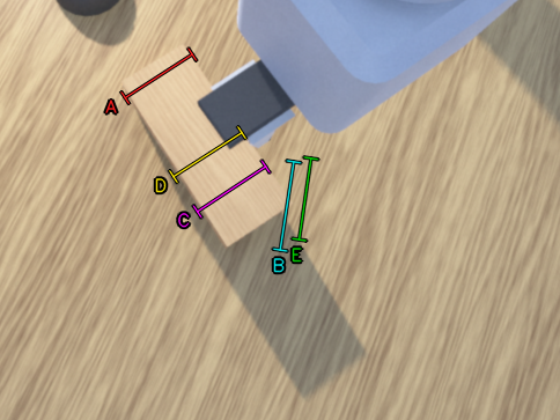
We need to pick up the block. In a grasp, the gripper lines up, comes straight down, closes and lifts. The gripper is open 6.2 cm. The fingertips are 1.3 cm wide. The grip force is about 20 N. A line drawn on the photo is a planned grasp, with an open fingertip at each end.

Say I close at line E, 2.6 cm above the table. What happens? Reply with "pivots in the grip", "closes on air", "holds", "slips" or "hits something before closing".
closes on air
